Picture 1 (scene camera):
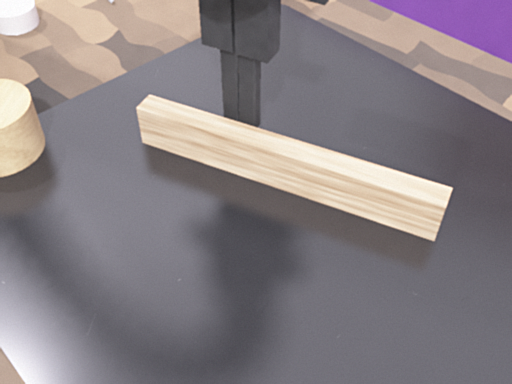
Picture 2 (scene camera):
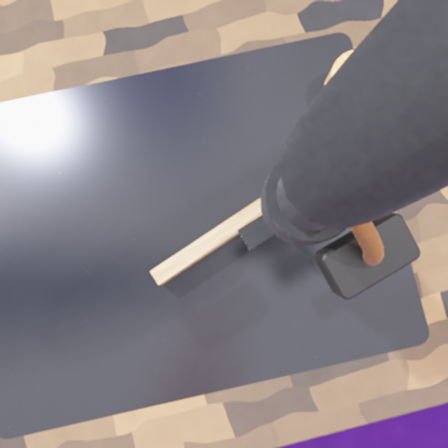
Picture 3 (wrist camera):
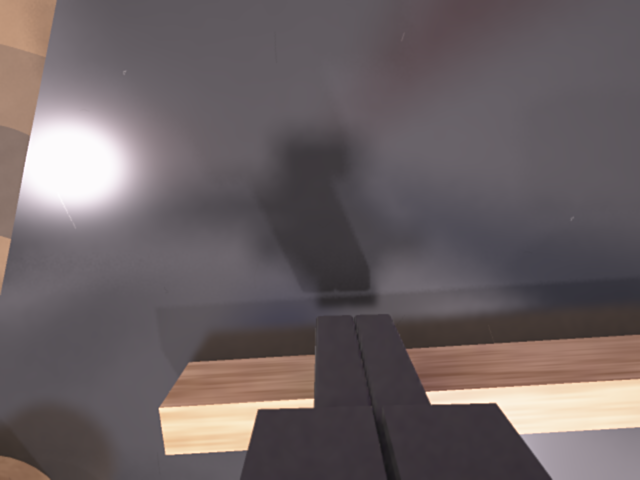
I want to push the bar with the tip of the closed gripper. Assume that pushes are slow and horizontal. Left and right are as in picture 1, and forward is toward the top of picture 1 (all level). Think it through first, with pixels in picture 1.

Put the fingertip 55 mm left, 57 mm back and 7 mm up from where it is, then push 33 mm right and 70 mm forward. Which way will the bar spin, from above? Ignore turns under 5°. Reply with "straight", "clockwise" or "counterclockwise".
Center of mass: [282, 163]
Path: [155, 171] to [211, 104]
Looking along the push, its line passes 69 mm left of the center of mass.
Pushing on the left turns it clockwise.
Answer: clockwise
